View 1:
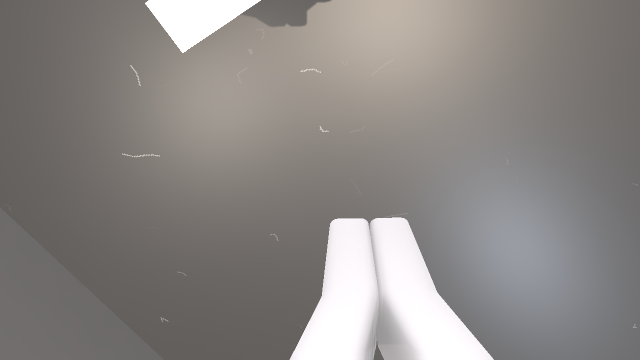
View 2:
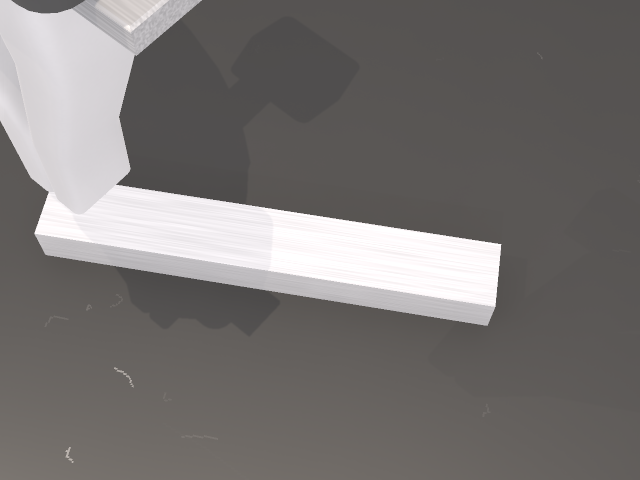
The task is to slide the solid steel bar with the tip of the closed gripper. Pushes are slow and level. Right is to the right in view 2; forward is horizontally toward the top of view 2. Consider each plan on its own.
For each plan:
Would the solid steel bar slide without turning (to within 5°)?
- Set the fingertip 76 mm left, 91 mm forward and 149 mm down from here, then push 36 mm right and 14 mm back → Yes.
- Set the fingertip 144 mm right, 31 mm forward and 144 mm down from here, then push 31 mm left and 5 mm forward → Yes.
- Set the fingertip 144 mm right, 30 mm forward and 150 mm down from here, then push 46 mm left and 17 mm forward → Yes.
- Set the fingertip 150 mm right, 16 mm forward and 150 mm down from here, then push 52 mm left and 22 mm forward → Yes.
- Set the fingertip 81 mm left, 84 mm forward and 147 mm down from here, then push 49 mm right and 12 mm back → Yes.
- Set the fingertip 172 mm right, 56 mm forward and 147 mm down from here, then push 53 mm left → Yes.
